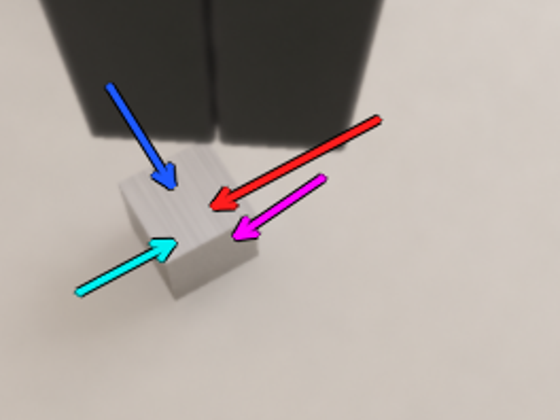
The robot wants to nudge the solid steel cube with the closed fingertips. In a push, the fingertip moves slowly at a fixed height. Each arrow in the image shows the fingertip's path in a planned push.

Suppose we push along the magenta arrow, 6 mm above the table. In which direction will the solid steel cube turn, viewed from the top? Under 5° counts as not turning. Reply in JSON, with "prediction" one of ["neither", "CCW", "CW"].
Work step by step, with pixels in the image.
The push goes from (322, 178) to (236, 236).
In the image, it goes mostly left.
The center of mass is at (190, 220). Projected to the push's height, it's at (192, 232).
The push's line passes below the center of mass.
Pushing left, below the center of mass, turns it clockwise.
Answer: {"prediction": "CW"}
